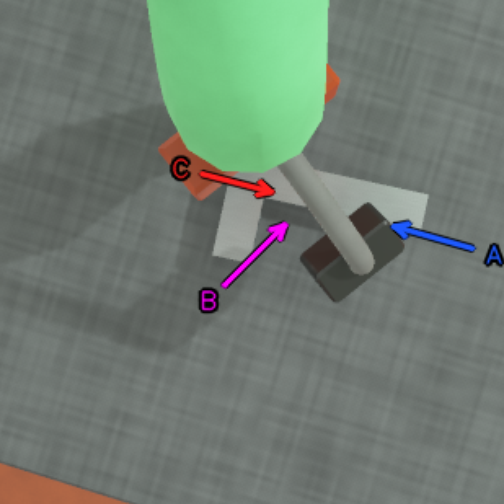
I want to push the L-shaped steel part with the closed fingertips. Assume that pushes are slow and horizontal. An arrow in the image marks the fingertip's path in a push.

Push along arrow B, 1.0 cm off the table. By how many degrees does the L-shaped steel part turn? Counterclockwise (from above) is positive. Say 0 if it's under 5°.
0
